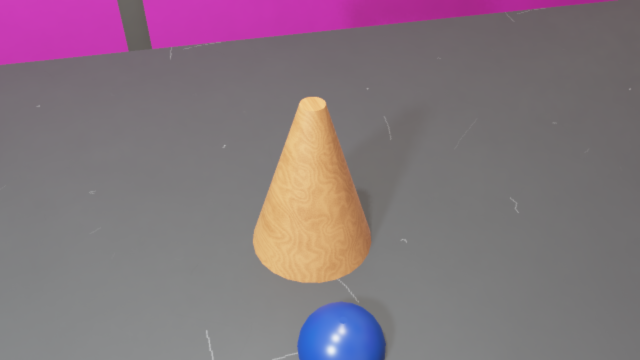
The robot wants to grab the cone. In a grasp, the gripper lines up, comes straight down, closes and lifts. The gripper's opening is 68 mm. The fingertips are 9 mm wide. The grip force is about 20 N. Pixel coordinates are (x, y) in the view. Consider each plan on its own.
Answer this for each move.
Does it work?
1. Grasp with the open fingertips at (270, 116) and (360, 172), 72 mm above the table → Yes.
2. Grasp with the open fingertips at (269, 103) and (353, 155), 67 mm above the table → No.
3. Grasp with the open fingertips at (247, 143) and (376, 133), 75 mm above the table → Yes.
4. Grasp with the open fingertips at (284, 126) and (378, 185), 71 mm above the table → Yes.
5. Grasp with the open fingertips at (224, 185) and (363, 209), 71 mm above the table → No.
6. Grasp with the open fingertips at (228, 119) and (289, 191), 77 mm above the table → No.
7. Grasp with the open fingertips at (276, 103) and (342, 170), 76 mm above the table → Yes.
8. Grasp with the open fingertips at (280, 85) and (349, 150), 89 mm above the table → Yes.
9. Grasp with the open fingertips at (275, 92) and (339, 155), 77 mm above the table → Yes.
